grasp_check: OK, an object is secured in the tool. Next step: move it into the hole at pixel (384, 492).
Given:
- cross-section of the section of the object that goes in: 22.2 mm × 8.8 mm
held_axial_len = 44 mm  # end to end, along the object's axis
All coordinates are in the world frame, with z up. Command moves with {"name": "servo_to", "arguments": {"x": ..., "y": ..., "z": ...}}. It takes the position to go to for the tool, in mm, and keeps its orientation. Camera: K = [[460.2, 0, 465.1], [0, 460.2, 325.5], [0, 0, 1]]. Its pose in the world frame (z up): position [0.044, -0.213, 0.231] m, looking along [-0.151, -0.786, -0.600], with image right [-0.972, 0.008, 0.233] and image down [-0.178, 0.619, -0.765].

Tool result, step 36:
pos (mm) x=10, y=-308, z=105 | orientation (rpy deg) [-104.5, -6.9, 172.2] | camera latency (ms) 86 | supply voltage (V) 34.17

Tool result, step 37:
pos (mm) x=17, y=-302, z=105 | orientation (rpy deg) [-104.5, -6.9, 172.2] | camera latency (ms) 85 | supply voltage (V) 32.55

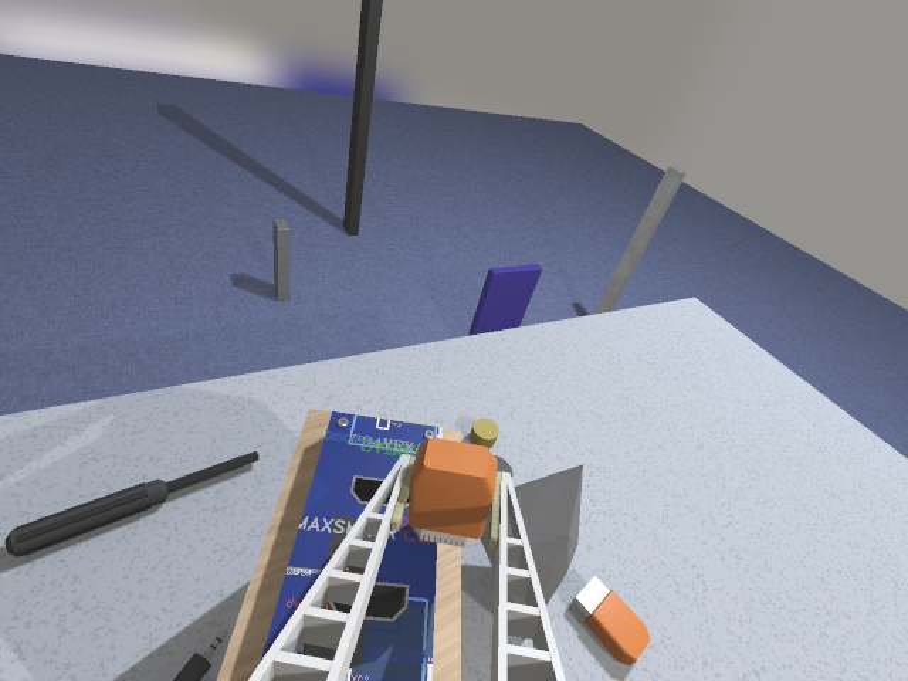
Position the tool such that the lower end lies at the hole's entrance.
{"name": "servo_to", "arguments": {"x": 40, "y": -316, "z": 102}}

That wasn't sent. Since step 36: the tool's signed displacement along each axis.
x=7, y=6, z=0

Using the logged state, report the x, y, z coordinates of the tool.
x=17, y=-302, z=105

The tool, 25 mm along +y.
{"name": "servo_to", "arguments": {"x": 17, "y": -277, "z": 105}}
